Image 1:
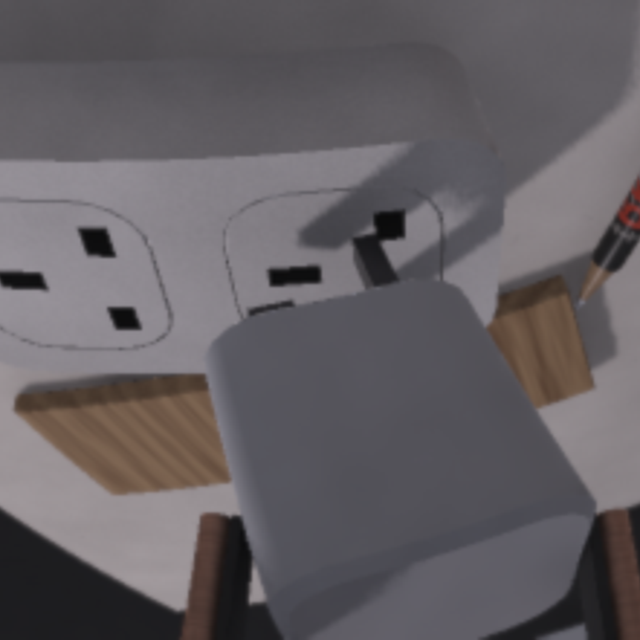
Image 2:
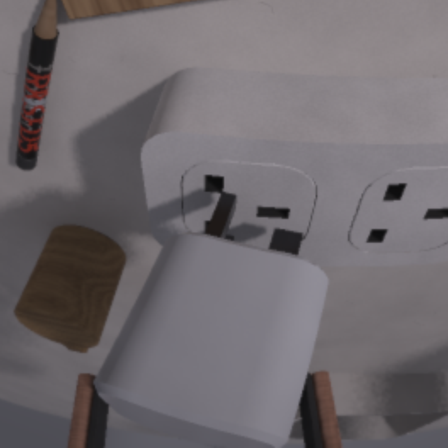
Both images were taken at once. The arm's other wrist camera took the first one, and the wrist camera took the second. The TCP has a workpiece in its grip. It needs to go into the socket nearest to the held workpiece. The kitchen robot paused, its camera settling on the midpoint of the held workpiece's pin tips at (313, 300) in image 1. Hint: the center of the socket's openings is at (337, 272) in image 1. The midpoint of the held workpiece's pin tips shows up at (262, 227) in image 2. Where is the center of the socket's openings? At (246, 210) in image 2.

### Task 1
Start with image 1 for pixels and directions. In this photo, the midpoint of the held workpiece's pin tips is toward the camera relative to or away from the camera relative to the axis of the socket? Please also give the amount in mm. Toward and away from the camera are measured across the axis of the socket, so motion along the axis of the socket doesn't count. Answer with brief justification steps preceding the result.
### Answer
Image 1: leading end at (313, 300), socket at (337, 272)
Image 2: leading end at (262, 227), socket at (246, 210)
Let g be the gap along the axis, d the offset away from image 1's camera, and s the offset to the right in image 1
s ≈ -4.7 mm
In image 1 it looks 4.6 mm out along the axis: 0.77 g + 0.64 d + 0.01 s = 4.6
In image 2 it looks 4.5 mm out along the axis: 0.8 g - 0.6 d + 0.01 s = 4.5
Solving: g = 5.9 mm, d = 0.2 mm
Answer: away, 0.2 mm
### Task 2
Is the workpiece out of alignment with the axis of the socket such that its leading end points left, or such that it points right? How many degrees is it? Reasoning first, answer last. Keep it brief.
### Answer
Leading end at (313, 300)
50 mm back along its center line: (414, 544)
If it were straight, that would be at (351, 564)
The difference has a component of 66.0 px right
At about 7.73 px/mm, that's 66.0 / 7.73 = 8.5 mm
Its back end leans asin(8.5 / 50) = 10° that way, so its leading end points left
Answer: left, 10°
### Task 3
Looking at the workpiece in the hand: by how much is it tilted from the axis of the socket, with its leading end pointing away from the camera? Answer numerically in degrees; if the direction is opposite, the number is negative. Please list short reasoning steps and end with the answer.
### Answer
If it were straight, the workpiece would be seen about 52° from end-on
It's seen about 49° from end-on
Its back end leans 52 - 49 = 3° toward the camera, so its leading end points away from the camera
Answer: 3
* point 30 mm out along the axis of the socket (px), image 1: (360, 411)
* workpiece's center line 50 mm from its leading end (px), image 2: (203, 391)
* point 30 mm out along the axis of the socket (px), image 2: (234, 301)
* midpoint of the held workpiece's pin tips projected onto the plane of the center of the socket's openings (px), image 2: (263, 211)
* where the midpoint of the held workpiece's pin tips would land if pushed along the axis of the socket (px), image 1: (310, 275)
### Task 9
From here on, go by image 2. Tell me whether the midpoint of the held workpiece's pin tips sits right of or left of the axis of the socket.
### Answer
right
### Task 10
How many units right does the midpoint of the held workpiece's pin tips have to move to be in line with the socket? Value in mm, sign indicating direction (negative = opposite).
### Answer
-4.7
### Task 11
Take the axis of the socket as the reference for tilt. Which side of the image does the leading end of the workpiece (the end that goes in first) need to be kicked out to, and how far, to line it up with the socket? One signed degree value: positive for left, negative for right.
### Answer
10°
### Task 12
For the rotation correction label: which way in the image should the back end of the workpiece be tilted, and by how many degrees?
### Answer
Right, 10°
